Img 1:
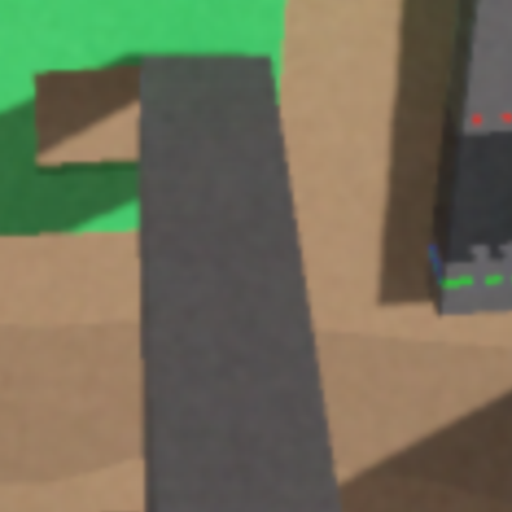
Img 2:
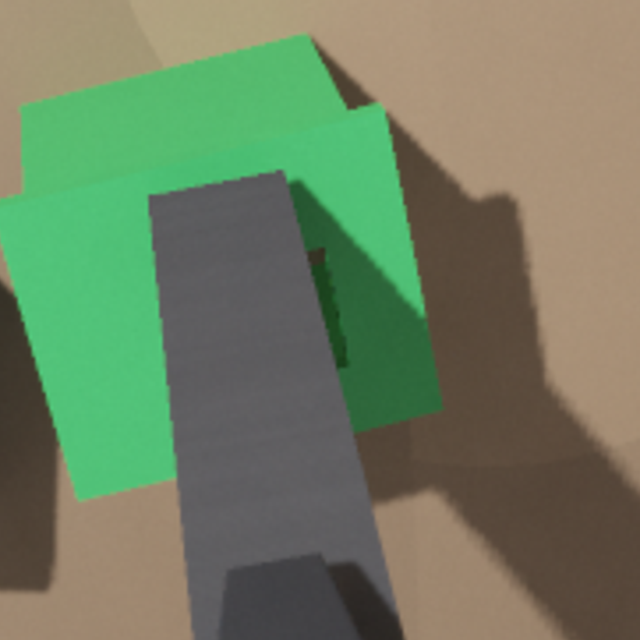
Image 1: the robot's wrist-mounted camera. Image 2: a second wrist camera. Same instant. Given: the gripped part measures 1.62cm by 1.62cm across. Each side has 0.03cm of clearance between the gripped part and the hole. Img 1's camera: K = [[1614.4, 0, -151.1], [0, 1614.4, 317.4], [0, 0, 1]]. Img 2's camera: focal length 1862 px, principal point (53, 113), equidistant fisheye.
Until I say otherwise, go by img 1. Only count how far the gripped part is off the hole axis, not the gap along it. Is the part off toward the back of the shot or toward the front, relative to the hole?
Toward the front
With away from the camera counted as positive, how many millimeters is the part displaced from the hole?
-1.5 mm
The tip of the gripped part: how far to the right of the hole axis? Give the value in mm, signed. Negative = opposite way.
13.6
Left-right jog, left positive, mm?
13.6 mm
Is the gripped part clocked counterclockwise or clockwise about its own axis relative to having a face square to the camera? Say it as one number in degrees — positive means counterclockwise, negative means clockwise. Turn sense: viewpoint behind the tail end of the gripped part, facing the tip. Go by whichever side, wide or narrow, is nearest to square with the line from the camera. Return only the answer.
-8
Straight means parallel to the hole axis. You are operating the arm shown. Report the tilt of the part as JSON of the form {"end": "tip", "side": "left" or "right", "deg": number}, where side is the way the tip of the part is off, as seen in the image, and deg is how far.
{"end": "tip", "side": "right", "deg": 3}
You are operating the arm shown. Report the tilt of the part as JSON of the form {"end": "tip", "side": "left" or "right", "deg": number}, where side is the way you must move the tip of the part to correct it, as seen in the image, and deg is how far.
{"end": "tip", "side": "left", "deg": 3}
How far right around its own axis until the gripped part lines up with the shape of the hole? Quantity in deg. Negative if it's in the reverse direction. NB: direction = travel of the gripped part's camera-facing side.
-3
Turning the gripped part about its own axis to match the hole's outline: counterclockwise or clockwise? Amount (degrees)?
Counterclockwise, 3 deg
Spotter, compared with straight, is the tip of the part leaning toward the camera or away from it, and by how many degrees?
Away from the camera, 3°
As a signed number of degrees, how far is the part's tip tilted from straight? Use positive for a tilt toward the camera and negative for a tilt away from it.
-3°
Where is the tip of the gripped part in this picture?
(202, 108)
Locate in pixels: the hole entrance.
(98, 121)
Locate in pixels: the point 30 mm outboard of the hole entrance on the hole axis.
(109, 260)
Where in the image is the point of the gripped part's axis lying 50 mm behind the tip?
(222, 352)
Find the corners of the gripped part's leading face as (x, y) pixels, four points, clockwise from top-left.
(142, 53), (271, 54), (259, 161), (136, 160)
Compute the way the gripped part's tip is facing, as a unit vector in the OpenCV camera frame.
[0.13, -0.62, 0.77]
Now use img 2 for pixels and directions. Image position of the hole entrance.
(271, 324)
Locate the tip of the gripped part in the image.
(227, 243)
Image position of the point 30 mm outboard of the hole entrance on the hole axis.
(308, 445)
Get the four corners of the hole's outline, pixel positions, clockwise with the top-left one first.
(189, 281), (324, 246), (350, 365), (219, 399)
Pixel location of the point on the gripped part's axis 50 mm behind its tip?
(270, 482)
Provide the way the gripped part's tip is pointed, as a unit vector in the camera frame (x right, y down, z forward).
[0.00, -0.39, 0.92]
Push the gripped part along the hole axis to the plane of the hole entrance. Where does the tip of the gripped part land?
(224, 233)
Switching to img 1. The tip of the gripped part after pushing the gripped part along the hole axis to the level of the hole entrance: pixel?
(200, 96)
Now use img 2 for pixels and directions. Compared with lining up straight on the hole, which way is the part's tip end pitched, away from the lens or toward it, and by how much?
Toward the lens, 3°
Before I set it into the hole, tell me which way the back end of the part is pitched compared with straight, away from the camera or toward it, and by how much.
Away from the camera by 3°
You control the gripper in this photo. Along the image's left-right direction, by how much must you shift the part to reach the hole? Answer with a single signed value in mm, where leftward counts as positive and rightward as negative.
-2.3 mm
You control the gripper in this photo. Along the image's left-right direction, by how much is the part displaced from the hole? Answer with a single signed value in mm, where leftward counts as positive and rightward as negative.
+2.3 mm
